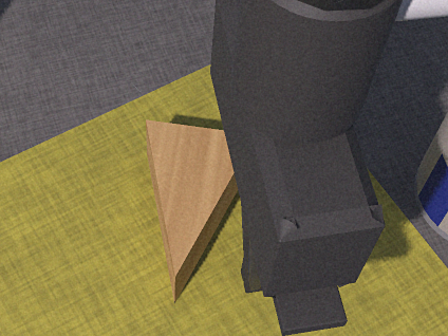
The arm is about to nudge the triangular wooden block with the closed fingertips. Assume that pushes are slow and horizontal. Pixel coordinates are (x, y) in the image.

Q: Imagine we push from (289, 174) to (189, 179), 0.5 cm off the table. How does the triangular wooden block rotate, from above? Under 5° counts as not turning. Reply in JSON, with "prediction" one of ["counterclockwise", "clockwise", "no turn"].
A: {"prediction": "counterclockwise"}
